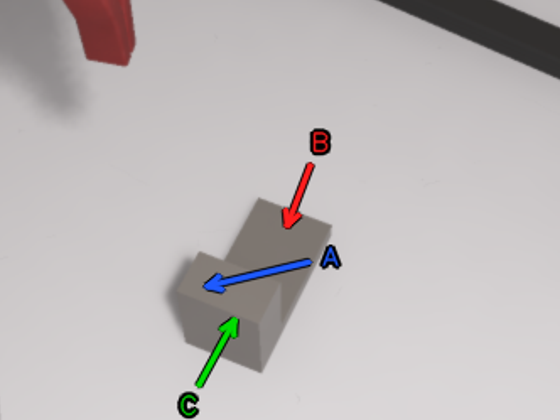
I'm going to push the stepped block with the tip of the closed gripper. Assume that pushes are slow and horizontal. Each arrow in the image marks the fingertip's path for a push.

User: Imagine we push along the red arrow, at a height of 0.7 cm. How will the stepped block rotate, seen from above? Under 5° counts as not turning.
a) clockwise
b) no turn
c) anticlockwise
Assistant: b
